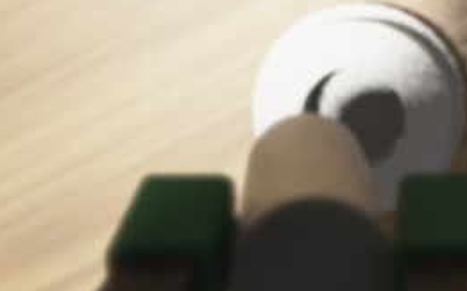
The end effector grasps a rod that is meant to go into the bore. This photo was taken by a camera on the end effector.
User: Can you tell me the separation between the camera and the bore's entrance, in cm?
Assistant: 20.0 cm
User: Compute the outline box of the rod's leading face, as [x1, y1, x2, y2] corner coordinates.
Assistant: [246, 112, 365, 230]
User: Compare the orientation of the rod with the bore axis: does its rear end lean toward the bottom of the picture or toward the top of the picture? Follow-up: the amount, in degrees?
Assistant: down, 2°
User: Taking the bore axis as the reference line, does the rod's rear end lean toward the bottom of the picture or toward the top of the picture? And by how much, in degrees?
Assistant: down, 2°
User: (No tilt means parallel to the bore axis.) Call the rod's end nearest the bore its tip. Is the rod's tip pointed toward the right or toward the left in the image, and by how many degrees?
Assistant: Toward the left, 7°
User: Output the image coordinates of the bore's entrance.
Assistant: (352, 119)
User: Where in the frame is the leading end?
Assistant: (306, 171)
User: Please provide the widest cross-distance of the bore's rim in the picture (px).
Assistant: 105 px
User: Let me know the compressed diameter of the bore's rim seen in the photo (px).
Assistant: 103 px
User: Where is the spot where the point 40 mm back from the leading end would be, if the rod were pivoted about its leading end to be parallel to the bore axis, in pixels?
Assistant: (261, 236)
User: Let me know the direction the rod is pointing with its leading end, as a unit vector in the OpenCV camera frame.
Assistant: [-0.11, -0.09, 0.99]
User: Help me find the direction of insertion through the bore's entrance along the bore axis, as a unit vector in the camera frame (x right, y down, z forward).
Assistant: [0.00, -0.05, 1.00]
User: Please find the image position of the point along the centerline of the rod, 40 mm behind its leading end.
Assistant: (312, 252)
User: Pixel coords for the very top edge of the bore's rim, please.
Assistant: (352, 66)
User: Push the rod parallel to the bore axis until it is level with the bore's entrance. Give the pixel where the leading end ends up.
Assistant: (328, 139)
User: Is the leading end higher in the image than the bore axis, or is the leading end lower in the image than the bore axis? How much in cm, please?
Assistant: lower, 0.29 cm
